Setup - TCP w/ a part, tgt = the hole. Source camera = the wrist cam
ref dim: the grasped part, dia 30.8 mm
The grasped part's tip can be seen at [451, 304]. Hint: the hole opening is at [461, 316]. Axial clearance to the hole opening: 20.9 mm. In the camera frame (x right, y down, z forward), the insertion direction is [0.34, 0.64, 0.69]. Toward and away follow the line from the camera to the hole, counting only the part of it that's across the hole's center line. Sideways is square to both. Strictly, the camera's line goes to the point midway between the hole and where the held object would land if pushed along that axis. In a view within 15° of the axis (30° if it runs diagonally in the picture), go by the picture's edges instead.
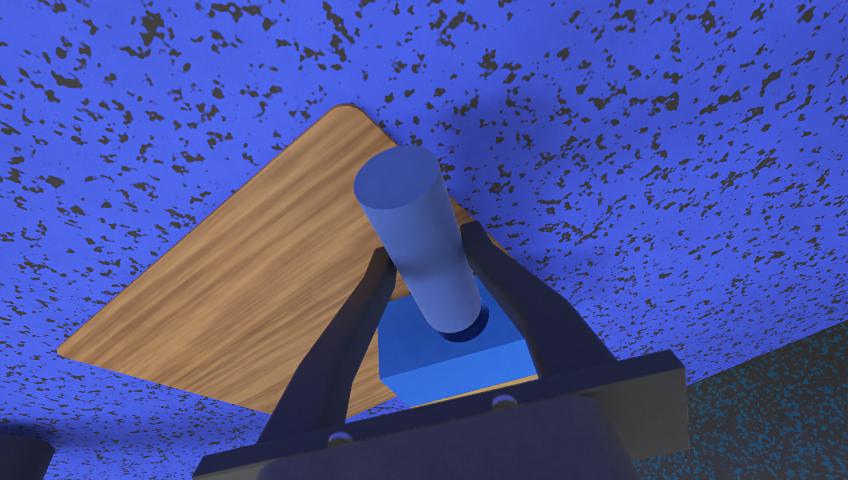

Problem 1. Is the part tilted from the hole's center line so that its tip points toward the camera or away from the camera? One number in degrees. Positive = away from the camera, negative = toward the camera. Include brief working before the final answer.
Tip at [451, 304]
50 mm back along its center line: [428, 250]
If it were straight, that would be at [418, 246]
The difference has a component of 7.6 px toward the camera
At about 1.67 px/mm, that's 7.6 / 1.67 = 4.6 mm
Its tail end leans asin(4.6 / 50) = 5° that way, so its tip points away from the camera
Answer: 5
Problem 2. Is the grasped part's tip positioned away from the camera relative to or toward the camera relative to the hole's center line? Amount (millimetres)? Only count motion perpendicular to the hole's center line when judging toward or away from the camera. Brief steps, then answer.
Tip at [451, 304], hole at [461, 316]
Gap along the axis ≈ 20.9 mm
Pushed straight in, it lands at [462, 324]
Its miss has a component of 7.5 px toward the camera
Scale that way ≈ 1.54 px/mm
Offset = 7.5 / 1.54 = 4.9 mm
Answer: toward, 4.9 mm
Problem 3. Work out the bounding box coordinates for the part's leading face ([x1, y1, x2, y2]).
[423, 279, 481, 332]
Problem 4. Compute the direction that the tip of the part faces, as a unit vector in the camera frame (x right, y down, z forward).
[0.26, 0.61, 0.75]
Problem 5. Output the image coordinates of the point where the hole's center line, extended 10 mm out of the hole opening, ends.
[456, 307]
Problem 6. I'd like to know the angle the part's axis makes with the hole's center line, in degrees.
6 deg
